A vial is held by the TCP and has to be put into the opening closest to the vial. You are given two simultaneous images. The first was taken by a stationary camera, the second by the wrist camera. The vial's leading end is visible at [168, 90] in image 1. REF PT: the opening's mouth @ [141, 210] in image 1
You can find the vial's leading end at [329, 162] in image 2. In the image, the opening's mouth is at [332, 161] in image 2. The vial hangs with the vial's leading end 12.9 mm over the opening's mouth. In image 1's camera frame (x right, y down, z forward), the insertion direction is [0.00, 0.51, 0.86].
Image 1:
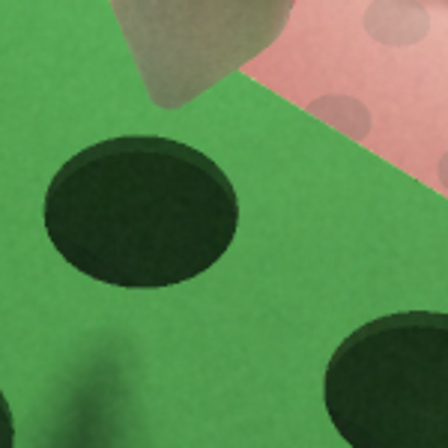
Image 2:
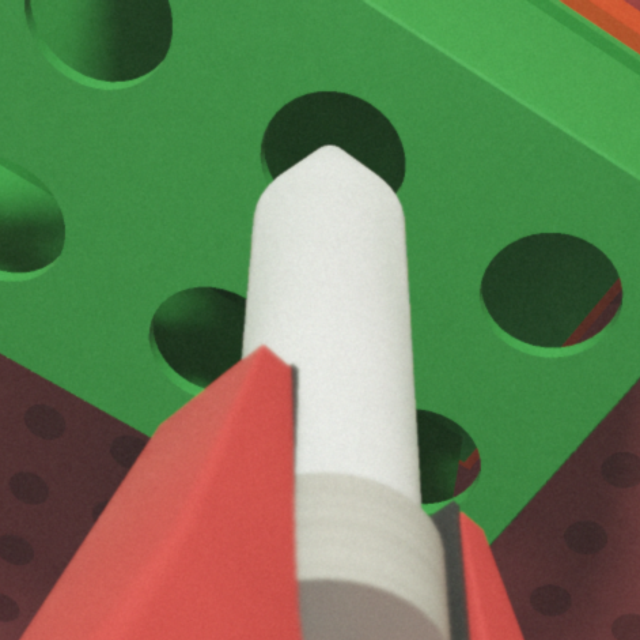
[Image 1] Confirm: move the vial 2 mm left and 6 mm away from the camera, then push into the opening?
Not yet. That move goes the wrong way. Tilt the vial's tail end 9 degrees left and 4 degrees away from the camera, pivoting on its leading end. Shift the vial 2 mm left and 6 mm towards the camera. Then guide it straight in.
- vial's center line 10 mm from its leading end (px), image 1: [185, 33]
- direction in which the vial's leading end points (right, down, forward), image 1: [-0.14, 0.43, 0.89]
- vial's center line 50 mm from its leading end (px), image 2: [327, 382]
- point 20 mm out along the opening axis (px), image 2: [308, 226]
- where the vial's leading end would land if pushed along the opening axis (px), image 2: [344, 122]
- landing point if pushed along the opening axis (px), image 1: [165, 169]
